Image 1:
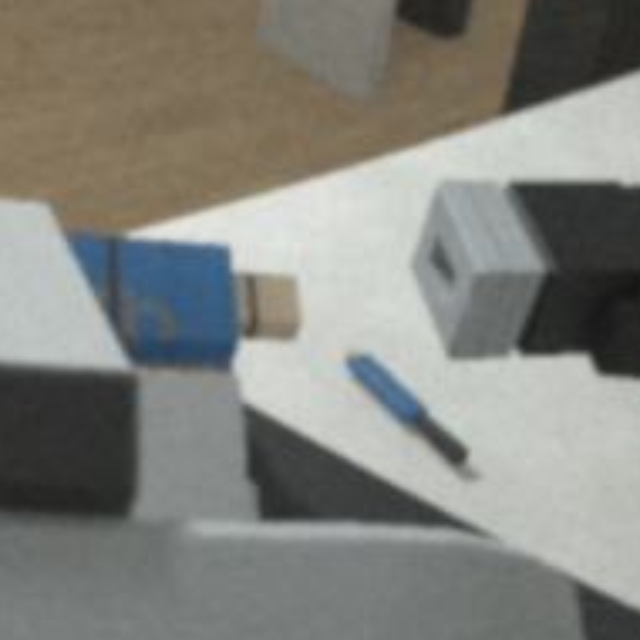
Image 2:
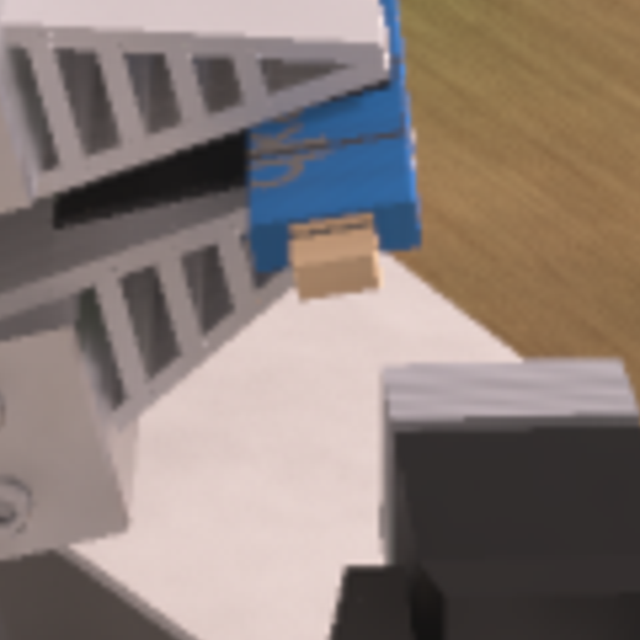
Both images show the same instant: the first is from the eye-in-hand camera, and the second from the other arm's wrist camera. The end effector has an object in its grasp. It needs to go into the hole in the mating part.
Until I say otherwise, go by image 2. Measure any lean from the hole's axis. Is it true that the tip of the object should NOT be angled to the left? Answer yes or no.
yes
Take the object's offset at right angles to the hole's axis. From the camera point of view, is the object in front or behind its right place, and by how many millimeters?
In front, 4.3 mm
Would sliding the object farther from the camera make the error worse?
No
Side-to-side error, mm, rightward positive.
-8.1 mm
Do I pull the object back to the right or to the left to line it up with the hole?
right
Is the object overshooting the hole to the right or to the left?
left
